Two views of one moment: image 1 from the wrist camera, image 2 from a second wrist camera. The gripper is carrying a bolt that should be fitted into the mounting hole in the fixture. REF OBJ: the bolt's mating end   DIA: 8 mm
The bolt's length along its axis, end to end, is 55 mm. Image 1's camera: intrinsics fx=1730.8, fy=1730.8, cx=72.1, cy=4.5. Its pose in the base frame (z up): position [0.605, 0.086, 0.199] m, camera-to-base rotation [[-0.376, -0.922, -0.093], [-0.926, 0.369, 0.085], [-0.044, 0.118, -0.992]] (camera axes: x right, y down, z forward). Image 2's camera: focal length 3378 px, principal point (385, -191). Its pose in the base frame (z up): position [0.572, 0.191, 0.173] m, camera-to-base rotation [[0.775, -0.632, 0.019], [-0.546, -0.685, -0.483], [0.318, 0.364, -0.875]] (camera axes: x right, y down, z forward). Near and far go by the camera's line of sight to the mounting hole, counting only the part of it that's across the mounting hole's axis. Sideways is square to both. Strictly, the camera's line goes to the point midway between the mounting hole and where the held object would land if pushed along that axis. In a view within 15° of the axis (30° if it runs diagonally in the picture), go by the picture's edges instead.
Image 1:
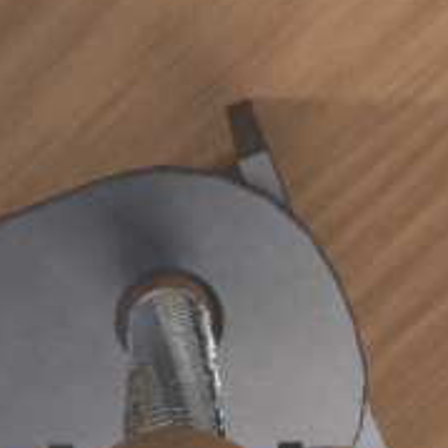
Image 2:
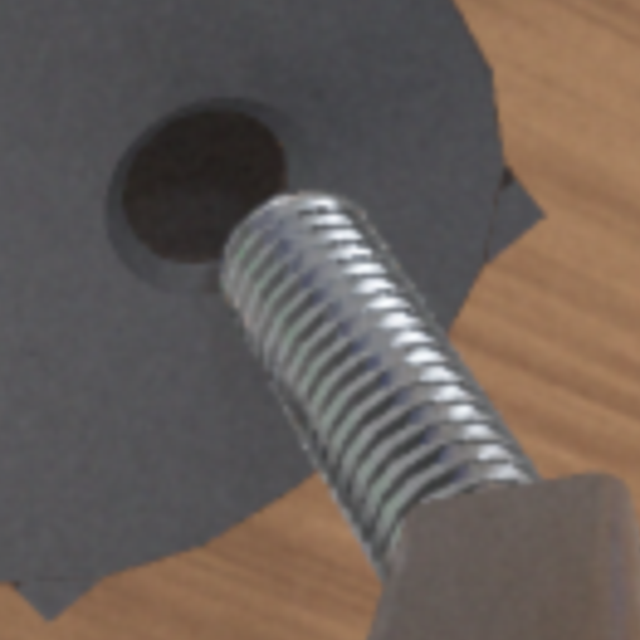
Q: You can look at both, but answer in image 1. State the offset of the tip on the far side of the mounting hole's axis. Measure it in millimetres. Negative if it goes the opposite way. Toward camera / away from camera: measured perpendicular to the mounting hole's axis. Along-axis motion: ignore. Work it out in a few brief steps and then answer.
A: Image 1: tip at (169, 326), mounting hole at (169, 321)
Image 2: tip at (296, 260), mounting hole at (212, 197)
Let g be the gap along the axis, d the offset away from image 1's camera, and s the offset to the right in image 1
s ≈ 0.0 mm
In image 1 it looks 0.5 mm out along the axis: 0.29 g + 0.96 d = 0.5
In image 2 it looks 4.5 mm out along the axis: 0.54 g - 0.14 d + 0.83 s = 4.5
Solving: g = 7.9 mm, d = -1.9 mm
Final answer: -1.9

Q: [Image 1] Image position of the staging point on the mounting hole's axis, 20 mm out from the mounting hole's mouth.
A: (172, 389)

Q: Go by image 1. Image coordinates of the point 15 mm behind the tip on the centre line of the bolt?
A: (171, 379)

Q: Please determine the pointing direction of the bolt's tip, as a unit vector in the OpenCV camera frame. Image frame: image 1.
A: [0.04, -0.12, 0.99]

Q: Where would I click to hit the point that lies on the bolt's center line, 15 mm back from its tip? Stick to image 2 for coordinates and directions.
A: (398, 427)

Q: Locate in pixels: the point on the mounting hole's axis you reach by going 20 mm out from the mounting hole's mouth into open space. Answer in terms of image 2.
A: (337, 409)

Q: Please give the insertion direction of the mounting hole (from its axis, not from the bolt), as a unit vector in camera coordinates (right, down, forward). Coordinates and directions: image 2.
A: [-0.32, -0.36, 0.88]

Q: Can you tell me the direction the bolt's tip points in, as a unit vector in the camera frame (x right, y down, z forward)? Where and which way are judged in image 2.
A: [-0.32, -0.36, 0.88]

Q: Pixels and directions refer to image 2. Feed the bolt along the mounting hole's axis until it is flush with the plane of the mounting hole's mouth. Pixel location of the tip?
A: (248, 183)

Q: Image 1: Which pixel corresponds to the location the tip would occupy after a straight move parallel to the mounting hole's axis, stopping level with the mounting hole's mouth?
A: (168, 302)
